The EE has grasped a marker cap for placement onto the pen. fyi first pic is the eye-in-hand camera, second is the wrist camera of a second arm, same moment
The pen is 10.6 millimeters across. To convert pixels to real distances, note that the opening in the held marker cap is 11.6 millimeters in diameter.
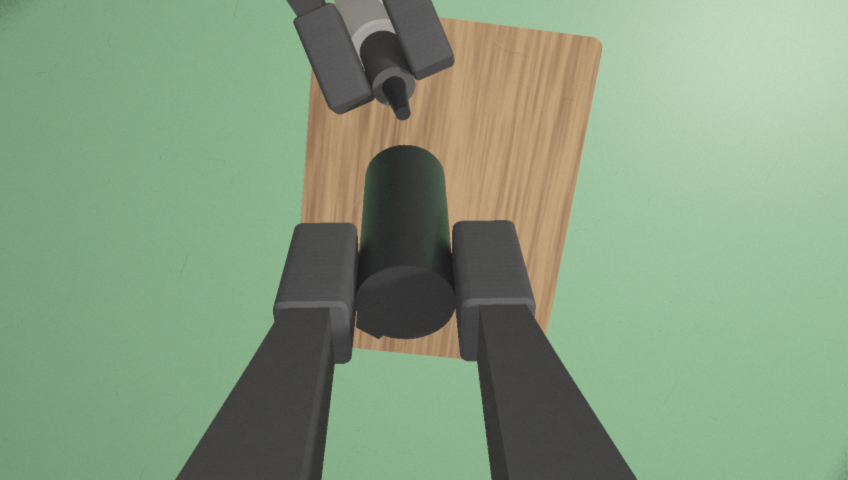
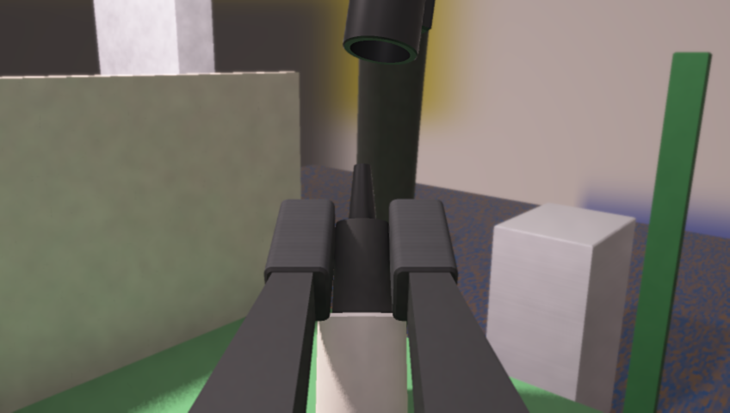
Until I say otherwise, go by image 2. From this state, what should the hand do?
Swing the marker cap's back end 8 degrees left and 8 degrees away from the camera, pivoting on its leading end. Move the marker cap 3.4 mm left and 1.9 mm away from the camera. Then slide it straight on.
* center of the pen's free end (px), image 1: (403, 113)
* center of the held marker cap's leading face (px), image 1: (405, 178)
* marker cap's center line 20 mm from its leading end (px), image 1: (405, 247)
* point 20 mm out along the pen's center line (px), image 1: (423, 171)
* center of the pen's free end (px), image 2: (362, 166)
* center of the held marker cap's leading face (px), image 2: (379, 52)
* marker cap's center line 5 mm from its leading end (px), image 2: (383, 26)
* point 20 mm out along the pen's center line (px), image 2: (362, 66)
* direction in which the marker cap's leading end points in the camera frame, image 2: [-0.14, 0.99, -0.08]
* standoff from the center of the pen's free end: 22.1 mm
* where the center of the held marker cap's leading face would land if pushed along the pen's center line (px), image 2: (380, 163)
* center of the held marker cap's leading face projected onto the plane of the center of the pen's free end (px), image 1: (384, 113)

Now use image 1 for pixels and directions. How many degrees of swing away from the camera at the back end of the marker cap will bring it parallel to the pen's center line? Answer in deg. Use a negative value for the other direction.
7

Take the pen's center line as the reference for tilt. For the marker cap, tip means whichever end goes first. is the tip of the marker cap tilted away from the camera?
yes
